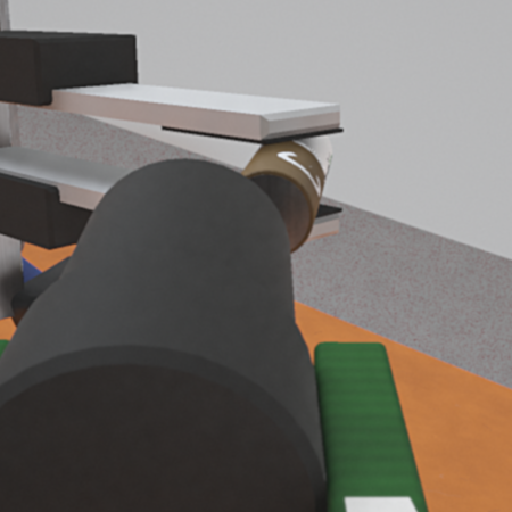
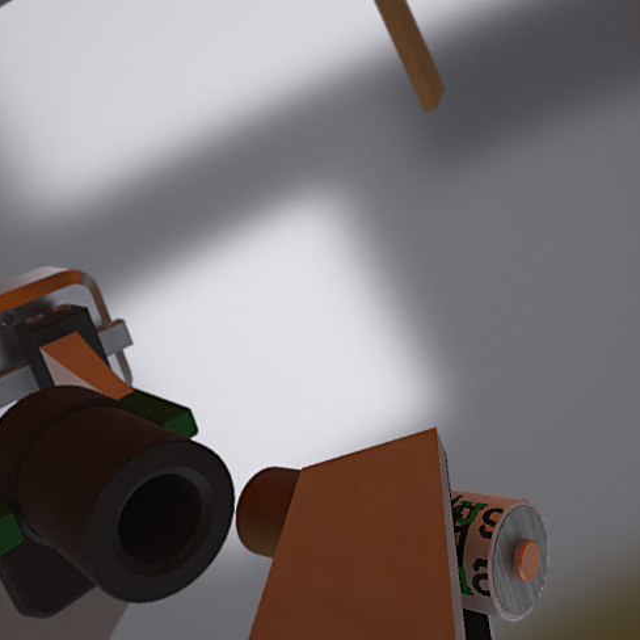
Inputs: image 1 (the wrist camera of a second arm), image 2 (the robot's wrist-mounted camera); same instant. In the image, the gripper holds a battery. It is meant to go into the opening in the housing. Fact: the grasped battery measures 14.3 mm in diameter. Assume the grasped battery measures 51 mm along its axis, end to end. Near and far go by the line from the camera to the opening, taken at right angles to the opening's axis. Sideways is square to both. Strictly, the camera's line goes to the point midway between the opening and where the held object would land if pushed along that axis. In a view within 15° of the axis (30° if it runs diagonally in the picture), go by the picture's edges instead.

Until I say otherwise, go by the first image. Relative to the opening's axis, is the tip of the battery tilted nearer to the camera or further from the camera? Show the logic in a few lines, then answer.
Tip at (267, 215)
50 mm back along its center line: (297, 152)
If it were straight, that would be at (266, 130)
The difference has a component of 18.3 px further from the camera
At about 4.72 px/mm, that's 18.3 / 4.72 = 3.9 mm
Its tail end leans asin(3.9 / 50) = 4° that way, so its tip points nearer to the camera
Final answer: nearer

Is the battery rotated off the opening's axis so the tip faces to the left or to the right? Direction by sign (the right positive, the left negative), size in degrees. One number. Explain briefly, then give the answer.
Tip at (267, 215)
50 mm back along its center line: (297, 152)
If it were straight, that would be at (266, 130)
The difference has a component of 33.3 px to the right
At about 4.85 px/mm, that's 33.3 / 4.85 = 6.9 mm
Its tail end leans asin(6.9 / 50) = 8° that way, so its tip points to the left
Final answer: -8
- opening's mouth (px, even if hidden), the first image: (188, 256)
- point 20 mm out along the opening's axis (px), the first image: (197, 206)
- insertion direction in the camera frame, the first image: [0.02, 0.39, -0.92]
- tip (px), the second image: (268, 509)
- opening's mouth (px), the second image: (166, 520)
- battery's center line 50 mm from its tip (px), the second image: (522, 559)
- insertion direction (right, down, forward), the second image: [-0.71, -0.03, 0.70]
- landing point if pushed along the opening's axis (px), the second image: (218, 485)
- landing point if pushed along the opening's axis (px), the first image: (268, 257)
